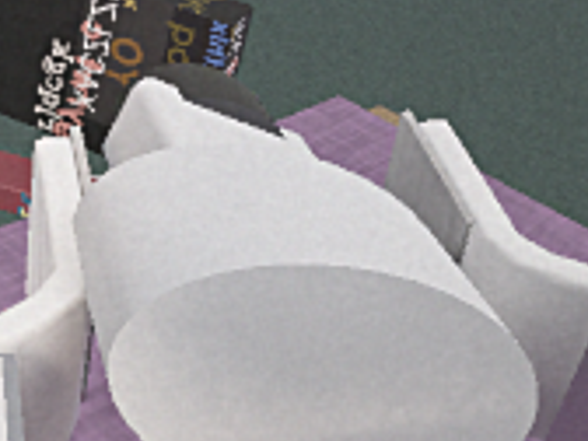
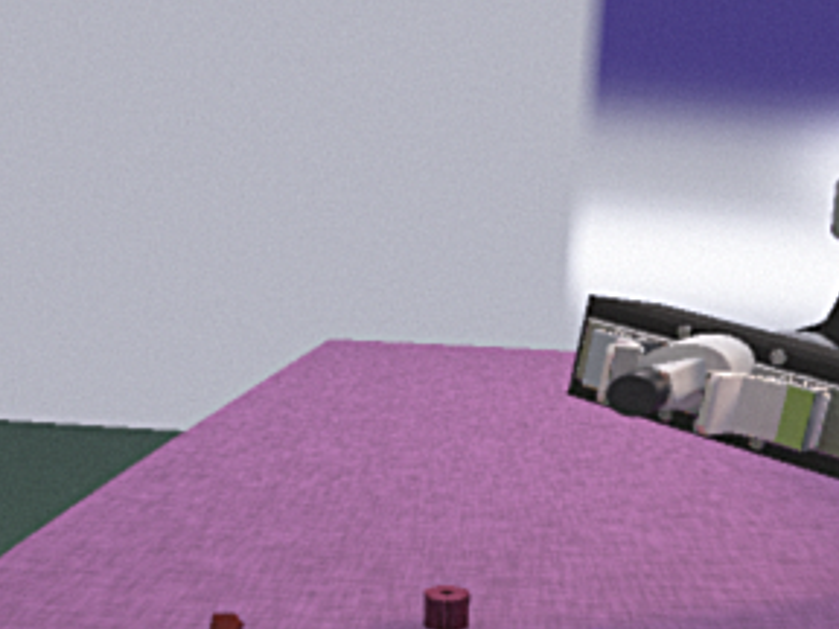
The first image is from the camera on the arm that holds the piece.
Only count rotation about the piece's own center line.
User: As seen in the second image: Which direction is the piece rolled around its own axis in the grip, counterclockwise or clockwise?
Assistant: Counterclockwise

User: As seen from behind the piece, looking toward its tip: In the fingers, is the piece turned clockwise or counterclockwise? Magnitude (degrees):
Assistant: Clockwise, 24°

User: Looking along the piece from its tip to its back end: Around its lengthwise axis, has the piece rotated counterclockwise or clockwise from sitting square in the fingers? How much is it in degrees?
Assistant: Counterclockwise, 24°

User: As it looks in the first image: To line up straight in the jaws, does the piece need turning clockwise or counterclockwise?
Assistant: Counterclockwise
